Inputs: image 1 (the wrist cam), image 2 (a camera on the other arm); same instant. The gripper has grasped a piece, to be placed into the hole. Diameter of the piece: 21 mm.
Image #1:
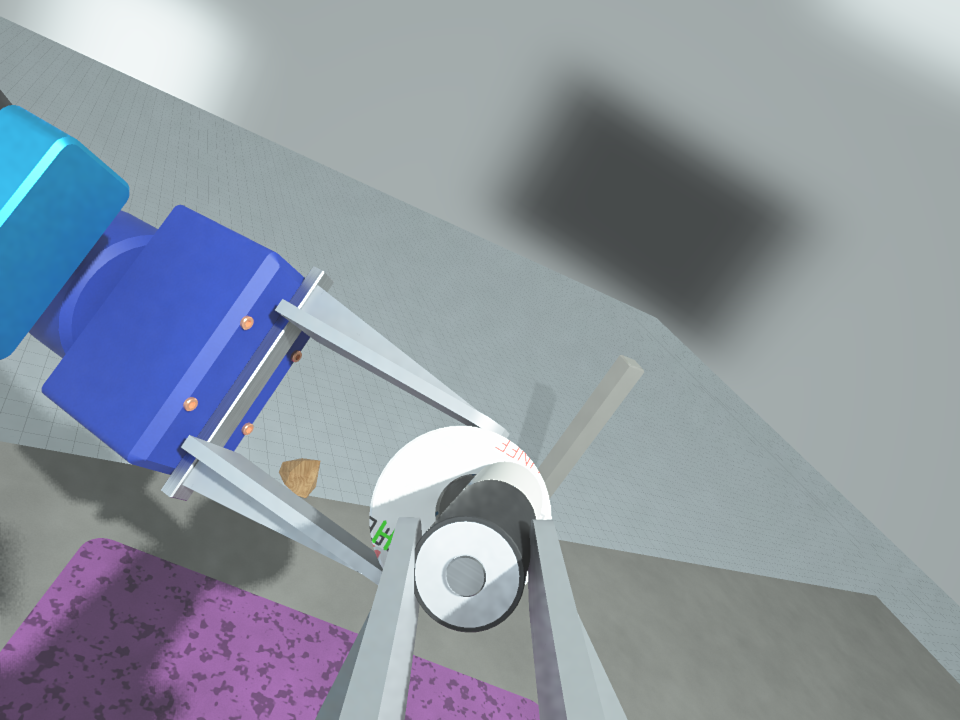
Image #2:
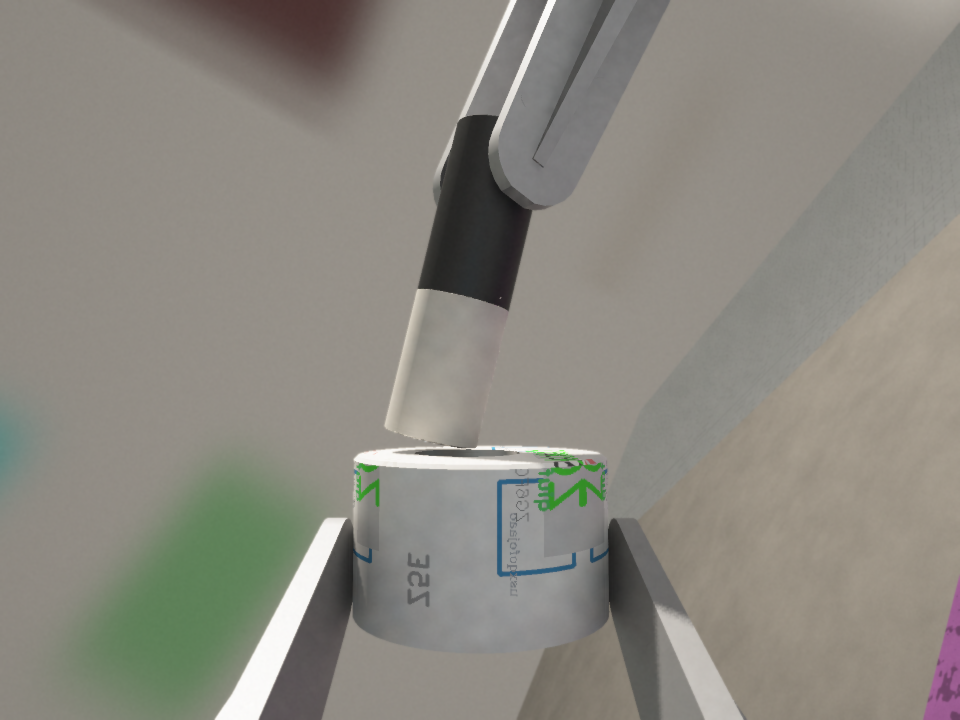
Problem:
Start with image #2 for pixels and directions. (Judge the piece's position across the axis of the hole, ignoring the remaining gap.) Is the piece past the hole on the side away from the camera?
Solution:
Yes
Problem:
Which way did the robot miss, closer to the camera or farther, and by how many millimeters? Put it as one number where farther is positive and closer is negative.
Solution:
+6 mm
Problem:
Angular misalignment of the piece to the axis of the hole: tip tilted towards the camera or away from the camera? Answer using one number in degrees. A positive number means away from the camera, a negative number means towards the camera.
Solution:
+3
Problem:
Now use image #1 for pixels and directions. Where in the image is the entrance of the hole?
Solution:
[474, 513]
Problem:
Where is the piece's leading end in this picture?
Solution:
[505, 498]
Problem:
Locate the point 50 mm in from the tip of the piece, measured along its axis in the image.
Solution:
[481, 544]
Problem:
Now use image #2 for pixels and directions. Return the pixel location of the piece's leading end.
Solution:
[430, 437]
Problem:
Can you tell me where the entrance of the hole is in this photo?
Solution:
[467, 452]
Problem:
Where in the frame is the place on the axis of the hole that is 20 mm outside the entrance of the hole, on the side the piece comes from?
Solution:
[467, 359]
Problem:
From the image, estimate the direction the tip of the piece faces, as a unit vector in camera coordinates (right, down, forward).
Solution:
[-0.23, 0.97, -0.03]
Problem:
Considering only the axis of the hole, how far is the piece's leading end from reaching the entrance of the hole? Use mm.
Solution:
3 mm
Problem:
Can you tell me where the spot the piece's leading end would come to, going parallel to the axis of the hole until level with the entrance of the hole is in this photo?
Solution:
[430, 451]
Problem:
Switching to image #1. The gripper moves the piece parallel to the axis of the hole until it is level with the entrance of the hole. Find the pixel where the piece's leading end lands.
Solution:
[505, 498]
